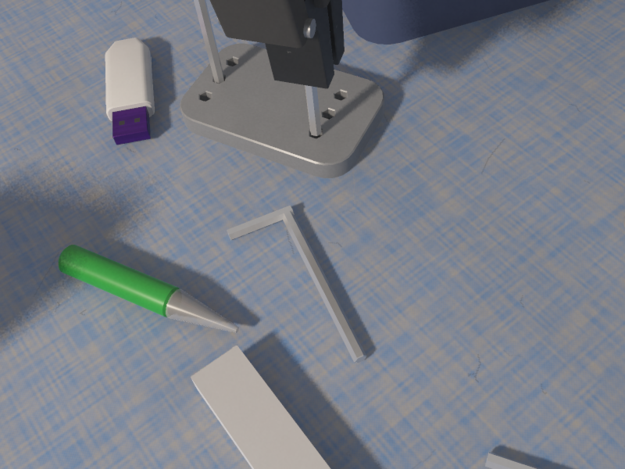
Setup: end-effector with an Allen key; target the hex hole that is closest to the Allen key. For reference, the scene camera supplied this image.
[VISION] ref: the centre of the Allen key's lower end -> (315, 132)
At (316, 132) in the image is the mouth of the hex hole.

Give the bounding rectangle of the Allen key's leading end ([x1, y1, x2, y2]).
[310, 128, 321, 136]
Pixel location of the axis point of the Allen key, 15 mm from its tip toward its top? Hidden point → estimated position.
(312, 99)
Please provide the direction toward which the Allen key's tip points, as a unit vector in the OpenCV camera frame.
[0.08, 0.56, 0.83]
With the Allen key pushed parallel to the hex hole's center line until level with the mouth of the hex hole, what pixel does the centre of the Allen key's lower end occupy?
(316, 134)
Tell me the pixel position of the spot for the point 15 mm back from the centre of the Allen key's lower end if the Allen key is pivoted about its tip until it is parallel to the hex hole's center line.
(312, 99)
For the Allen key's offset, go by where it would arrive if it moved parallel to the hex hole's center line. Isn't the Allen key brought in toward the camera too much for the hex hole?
Yes
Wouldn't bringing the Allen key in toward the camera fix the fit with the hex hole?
No
